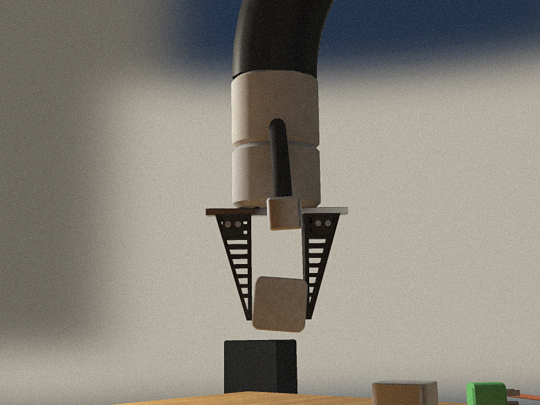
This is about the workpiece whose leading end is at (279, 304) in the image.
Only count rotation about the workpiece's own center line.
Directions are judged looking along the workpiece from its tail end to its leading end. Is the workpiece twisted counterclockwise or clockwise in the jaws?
counterclockwise
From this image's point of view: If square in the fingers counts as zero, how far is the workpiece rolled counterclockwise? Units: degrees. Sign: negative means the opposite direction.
-5
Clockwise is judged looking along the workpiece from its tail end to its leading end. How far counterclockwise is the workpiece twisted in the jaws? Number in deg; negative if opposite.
5
